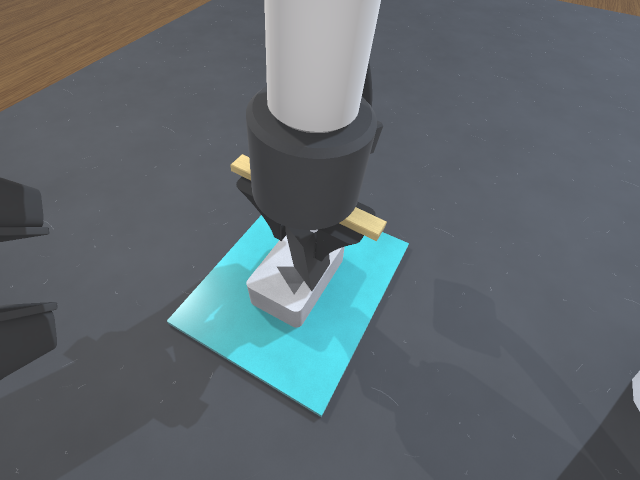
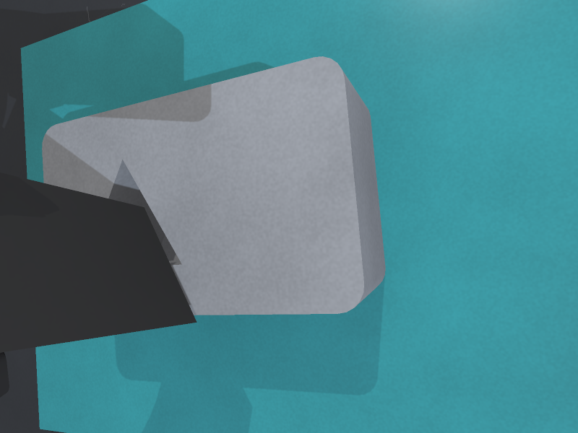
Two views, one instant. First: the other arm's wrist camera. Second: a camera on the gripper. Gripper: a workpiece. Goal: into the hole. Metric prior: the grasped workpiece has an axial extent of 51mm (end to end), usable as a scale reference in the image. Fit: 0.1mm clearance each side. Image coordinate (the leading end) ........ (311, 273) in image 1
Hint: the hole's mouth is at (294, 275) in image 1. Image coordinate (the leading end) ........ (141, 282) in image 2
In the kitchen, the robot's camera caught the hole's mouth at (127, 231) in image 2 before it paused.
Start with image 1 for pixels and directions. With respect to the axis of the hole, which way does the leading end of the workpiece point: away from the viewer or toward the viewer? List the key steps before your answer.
Leading end at (311, 273)
30 mm back along its center line: (307, 248)
If it were straight, that would be at (312, 250)
The difference has a component of 2.0 px away from the viewer
At about 1.16 px/mm, that's 2.0 / 1.16 = 1.7 mm
Its back end leans asin(1.7 / 30) = 3° that way, so its leading end points toward the viewer
=> Toward

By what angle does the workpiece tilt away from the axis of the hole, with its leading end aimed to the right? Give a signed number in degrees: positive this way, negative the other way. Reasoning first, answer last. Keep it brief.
Leading end at (311, 273)
30 mm back along its center line: (307, 248)
If it were straight, that would be at (312, 250)
The difference has a component of 5.3 px to the left
At about 1.44 px/mm, that's 5.3 / 1.44 = 3.7 mm
Its back end leans asin(3.7 / 30) = 7° that way, so its leading end points to the right
=> 7

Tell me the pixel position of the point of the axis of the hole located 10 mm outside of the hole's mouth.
(294, 268)

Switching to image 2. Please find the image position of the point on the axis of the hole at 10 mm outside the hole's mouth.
(90, 232)

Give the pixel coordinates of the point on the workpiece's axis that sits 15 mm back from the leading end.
(80, 282)

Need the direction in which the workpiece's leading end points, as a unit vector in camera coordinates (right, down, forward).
[0.39, 0.15, 0.91]

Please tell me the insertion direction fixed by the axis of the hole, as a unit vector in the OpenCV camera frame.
[0.37, 0.02, 0.93]

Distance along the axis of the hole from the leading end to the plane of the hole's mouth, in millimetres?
3.4 mm

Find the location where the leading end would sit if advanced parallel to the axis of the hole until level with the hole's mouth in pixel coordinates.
(152, 280)

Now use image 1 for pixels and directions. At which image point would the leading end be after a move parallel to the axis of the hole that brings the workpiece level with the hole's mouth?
(311, 276)
